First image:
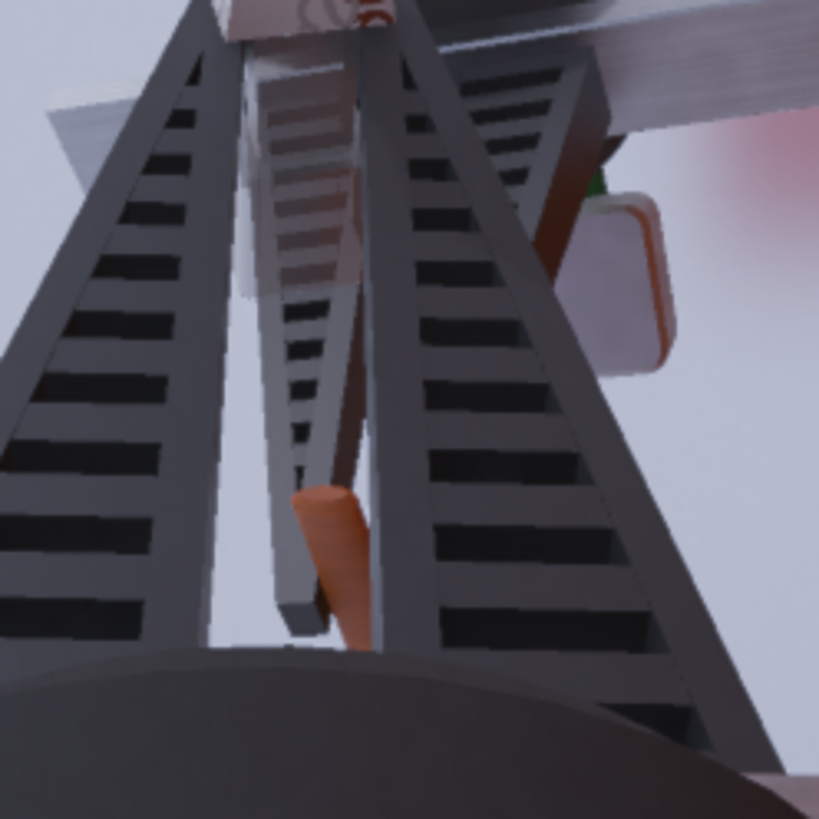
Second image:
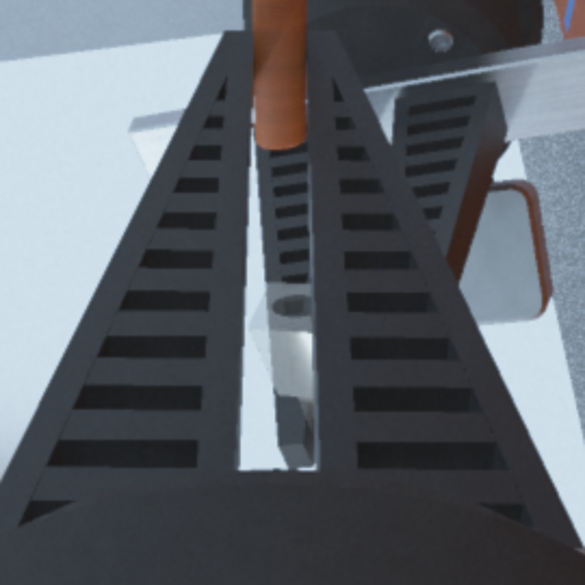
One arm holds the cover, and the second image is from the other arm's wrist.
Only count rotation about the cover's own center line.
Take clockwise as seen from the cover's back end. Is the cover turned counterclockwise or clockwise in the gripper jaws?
Counterclockwise

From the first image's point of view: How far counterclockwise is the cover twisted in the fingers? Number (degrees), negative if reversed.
13

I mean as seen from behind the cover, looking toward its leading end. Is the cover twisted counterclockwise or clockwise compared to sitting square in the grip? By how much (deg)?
13° counterclockwise

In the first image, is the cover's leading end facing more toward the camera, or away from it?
Away
